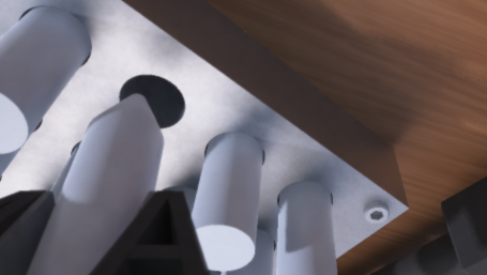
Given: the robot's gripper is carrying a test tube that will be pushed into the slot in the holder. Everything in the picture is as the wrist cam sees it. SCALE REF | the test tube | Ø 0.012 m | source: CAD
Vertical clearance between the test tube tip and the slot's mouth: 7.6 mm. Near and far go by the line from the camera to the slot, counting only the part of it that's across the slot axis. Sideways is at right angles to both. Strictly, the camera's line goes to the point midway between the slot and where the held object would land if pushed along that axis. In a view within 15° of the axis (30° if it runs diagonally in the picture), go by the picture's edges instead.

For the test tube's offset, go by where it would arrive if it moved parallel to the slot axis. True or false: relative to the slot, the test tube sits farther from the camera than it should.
False
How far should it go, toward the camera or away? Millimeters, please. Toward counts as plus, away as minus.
-4.7 mm
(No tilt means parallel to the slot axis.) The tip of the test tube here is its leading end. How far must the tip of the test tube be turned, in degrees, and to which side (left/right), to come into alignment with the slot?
5.2 degrees, right
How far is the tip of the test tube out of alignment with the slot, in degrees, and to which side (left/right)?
5.2 degrees, left
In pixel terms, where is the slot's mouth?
(152, 102)
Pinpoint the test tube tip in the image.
(137, 100)
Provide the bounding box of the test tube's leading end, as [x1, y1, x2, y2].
[128, 93, 146, 107]
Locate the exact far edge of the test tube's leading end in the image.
(134, 106)
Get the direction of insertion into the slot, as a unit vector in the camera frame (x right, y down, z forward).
[-0.01, -0.59, 0.81]
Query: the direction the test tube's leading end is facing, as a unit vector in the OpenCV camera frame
[-0.09, -0.62, 0.78]
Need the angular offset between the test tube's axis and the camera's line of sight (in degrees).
37.1°
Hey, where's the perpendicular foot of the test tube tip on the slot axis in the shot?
(142, 125)
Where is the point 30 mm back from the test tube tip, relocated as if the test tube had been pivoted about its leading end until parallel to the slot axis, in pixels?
(75, 228)
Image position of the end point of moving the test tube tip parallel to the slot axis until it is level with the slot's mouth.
(148, 79)
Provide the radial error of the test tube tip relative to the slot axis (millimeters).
5.4 mm
